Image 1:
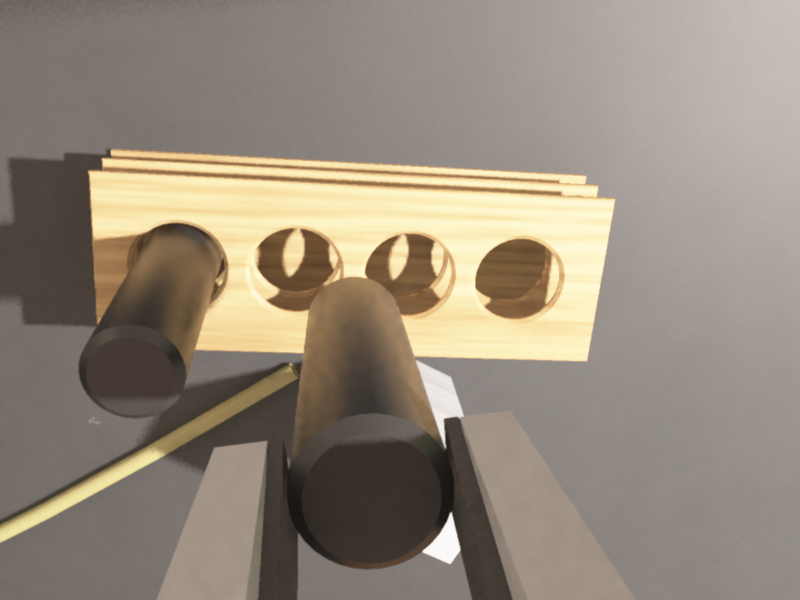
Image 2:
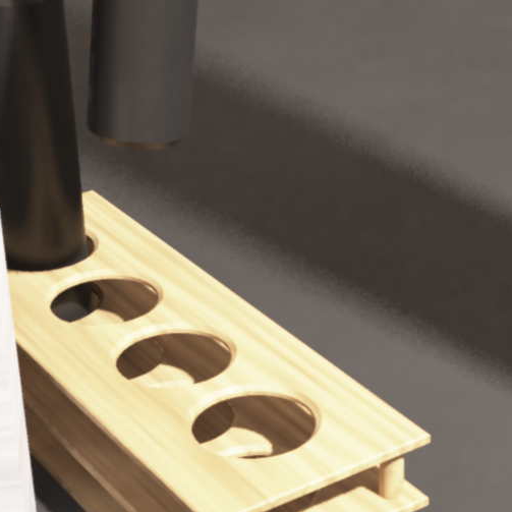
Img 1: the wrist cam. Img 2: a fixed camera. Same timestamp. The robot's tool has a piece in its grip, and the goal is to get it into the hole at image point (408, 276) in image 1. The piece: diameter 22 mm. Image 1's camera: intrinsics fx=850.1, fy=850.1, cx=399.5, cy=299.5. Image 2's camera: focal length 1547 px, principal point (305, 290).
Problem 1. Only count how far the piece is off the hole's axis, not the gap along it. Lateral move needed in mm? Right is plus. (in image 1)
16 mm

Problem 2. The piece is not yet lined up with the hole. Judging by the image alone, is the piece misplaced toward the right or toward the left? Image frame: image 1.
Toward the left

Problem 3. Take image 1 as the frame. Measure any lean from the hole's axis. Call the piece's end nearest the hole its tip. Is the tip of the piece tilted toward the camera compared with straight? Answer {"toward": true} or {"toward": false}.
{"toward": false}

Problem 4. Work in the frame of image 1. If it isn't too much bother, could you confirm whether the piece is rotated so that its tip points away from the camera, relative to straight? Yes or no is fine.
Yes

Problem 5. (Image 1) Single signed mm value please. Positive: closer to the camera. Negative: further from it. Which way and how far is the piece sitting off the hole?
9

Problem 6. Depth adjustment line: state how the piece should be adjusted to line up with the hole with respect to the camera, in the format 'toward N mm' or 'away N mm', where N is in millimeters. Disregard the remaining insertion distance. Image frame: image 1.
away 9 mm

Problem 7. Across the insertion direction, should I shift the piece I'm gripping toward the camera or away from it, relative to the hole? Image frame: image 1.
I should shift it away from the camera.
